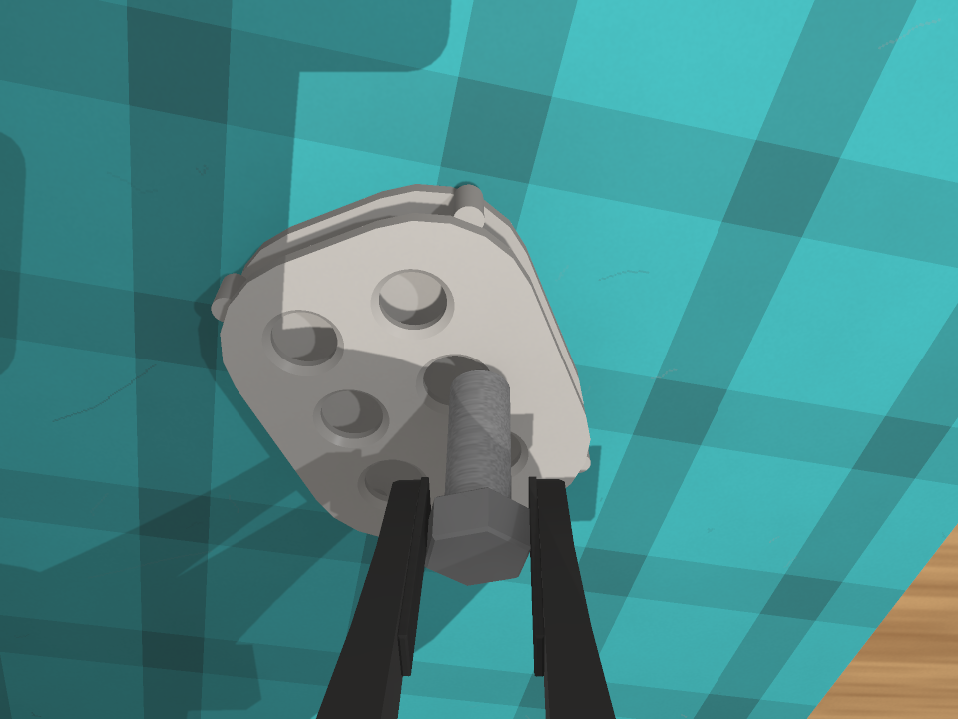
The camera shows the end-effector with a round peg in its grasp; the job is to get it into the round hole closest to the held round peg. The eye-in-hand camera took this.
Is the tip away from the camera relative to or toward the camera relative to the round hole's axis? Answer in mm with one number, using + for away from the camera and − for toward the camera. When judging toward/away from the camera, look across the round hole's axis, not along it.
-0.7
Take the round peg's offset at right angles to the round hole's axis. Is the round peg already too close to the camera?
Yes
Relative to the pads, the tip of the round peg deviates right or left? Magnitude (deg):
Left, 0.3°
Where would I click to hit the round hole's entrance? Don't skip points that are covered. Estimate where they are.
(454, 385)
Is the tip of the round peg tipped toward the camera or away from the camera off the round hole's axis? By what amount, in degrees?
Toward, 10.7°
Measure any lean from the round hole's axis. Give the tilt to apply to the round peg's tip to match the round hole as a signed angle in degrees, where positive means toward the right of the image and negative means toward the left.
-2.0°
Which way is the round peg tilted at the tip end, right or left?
Right
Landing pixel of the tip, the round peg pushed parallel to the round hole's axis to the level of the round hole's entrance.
(480, 382)
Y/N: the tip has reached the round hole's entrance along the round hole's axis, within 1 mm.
Yes
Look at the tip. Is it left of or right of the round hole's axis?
Right
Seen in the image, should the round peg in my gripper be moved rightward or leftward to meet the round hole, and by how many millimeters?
Leftward, 4.5 mm
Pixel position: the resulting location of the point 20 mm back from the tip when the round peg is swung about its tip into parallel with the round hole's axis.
(482, 462)
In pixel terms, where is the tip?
(480, 385)
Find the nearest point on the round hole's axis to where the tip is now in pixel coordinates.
(454, 388)
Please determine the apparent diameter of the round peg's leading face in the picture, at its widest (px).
44 px
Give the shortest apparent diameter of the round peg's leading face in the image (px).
29 px
